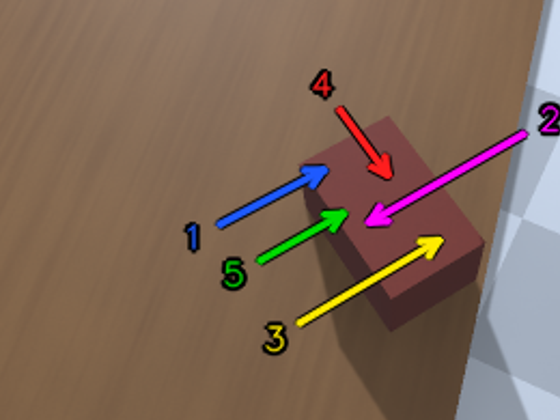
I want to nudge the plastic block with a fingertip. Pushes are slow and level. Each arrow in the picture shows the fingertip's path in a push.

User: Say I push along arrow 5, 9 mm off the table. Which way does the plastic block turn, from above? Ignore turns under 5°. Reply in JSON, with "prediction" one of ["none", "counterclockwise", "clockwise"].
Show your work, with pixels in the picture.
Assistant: The push goes from (260, 260) to (343, 213).
In the picture, it goes mostly right.
The center of mass is at (389, 223).
The push's line passes above the center of mass.
Pushing right, above the center of mass, turns it clockwise.
Answer: {"prediction": "clockwise"}
